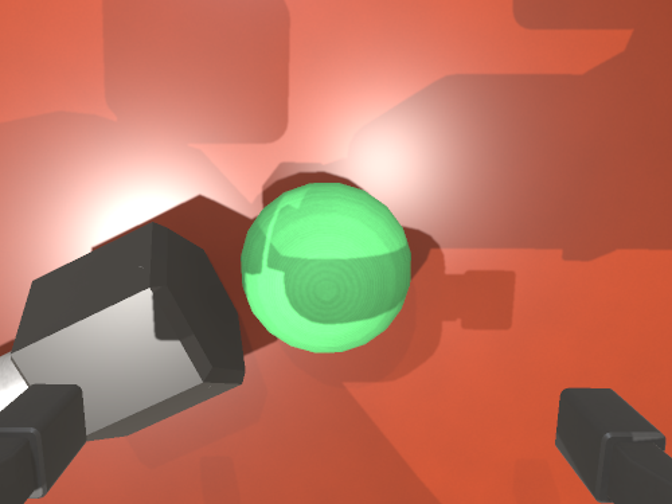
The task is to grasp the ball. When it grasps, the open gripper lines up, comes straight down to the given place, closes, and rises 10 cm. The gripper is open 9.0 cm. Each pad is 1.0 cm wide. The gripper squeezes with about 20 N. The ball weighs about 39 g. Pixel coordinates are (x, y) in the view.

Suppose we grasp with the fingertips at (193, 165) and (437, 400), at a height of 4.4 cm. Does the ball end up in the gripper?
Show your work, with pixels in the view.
Way in: clear.
The fingers overlap it by 0.6 cm from their tips.
They meet a corner or a slope.
That's too steep for friction to hold.
Answer: No.
